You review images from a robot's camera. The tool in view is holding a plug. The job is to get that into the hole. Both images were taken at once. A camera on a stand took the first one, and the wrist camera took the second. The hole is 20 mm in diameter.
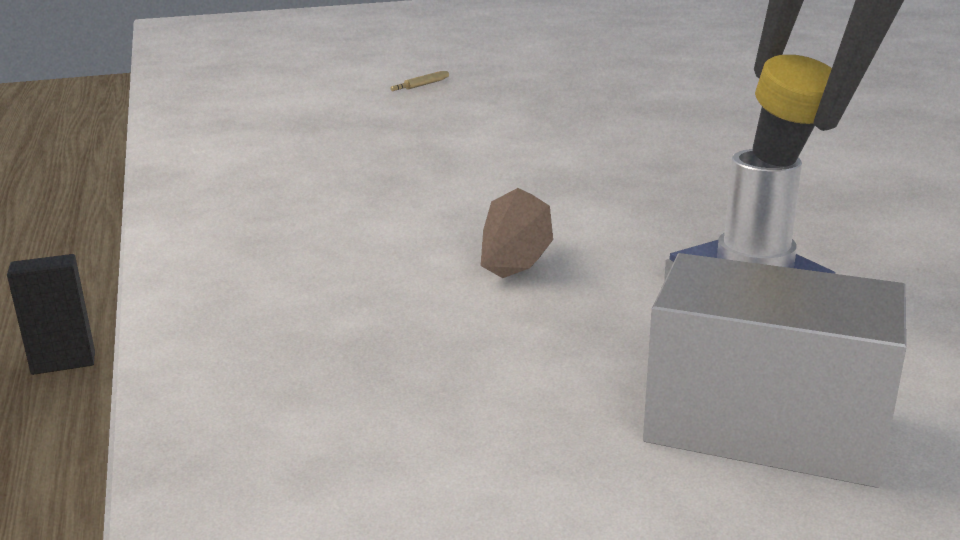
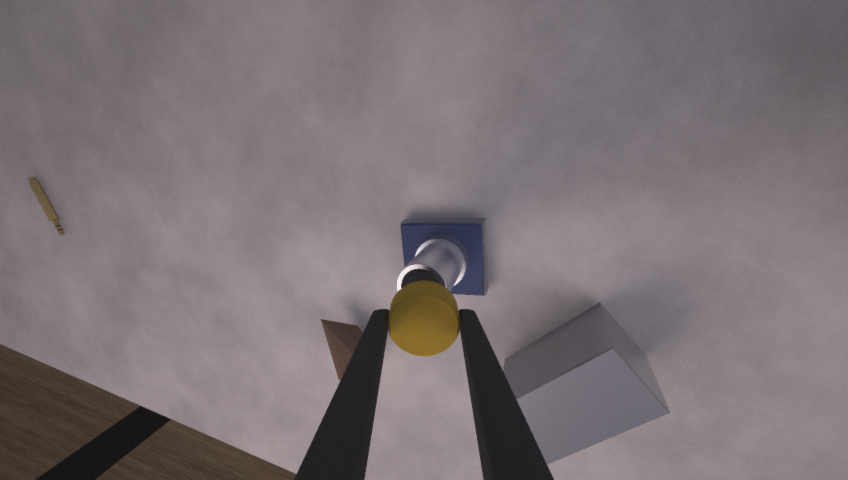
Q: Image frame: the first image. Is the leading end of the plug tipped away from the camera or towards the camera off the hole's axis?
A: Away

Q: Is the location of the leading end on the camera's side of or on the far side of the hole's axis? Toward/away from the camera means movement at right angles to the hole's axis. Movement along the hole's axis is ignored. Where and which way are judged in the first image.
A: Camera's side

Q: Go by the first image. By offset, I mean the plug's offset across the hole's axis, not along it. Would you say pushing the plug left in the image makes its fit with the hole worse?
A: No

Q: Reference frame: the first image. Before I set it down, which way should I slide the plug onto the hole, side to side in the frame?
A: Left
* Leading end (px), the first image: [774, 153]
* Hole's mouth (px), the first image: [766, 158]
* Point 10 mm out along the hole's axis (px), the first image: [769, 132]
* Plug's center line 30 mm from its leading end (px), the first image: [801, 82]
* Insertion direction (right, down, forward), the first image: [0.02, 0.90, 0.43]
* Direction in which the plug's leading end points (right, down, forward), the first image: [-0.12, 0.75, 0.65]
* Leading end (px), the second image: [424, 288]
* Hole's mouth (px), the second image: [421, 288]
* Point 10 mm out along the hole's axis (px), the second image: [414, 297]
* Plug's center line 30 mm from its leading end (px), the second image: [424, 321]
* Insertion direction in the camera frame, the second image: [0.30, -0.29, 0.91]
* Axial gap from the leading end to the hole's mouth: 2.6 mm
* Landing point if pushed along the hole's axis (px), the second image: [425, 286]
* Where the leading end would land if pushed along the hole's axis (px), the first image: [773, 160]

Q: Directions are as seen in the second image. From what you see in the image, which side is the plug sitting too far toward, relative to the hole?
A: The right

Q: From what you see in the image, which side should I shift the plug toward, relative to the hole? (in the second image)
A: The left

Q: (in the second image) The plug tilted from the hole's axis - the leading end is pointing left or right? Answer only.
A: Left

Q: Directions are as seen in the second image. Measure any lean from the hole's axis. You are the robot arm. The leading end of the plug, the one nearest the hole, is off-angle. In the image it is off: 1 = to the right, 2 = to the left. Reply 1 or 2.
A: 2
